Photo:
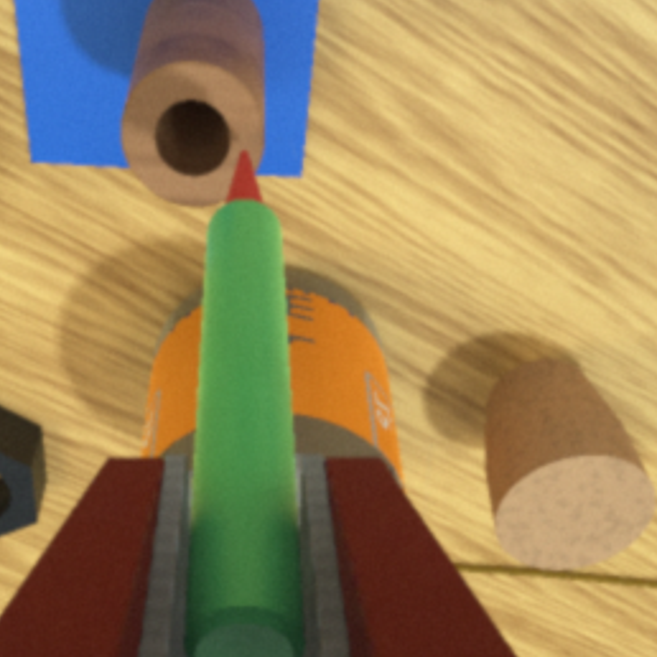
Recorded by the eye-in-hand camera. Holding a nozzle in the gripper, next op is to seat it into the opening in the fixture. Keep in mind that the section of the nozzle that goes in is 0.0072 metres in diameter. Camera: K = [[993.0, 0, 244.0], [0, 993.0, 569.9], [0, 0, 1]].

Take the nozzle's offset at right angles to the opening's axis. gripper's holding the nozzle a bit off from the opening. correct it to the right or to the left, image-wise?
to the left
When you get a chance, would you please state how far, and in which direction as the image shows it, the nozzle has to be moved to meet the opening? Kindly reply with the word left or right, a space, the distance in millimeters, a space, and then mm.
left 8.1 mm
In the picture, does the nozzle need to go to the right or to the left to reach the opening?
It needs to go to the left.
